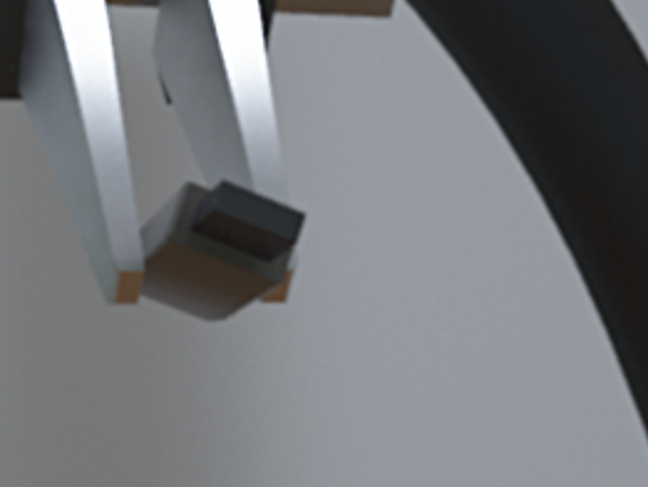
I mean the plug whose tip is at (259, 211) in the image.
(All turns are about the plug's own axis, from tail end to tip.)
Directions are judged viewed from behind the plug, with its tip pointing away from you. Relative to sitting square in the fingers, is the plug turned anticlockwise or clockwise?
anticlockwise
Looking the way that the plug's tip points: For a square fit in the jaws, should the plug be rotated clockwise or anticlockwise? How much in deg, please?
clockwise, 22 degrees
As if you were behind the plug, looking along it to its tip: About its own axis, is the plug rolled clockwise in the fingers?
no
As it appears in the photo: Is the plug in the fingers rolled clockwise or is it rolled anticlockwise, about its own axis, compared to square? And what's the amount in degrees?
clockwise, 22 degrees
